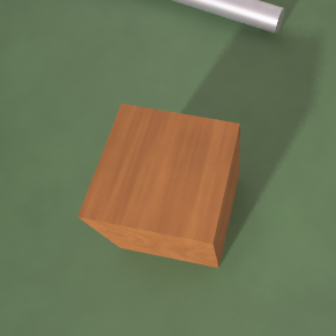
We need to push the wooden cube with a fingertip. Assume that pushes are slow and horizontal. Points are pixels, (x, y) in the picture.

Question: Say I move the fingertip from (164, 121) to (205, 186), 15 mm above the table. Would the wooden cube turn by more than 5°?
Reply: Yes.

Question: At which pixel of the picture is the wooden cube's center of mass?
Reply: (173, 192)

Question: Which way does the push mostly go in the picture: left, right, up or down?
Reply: down
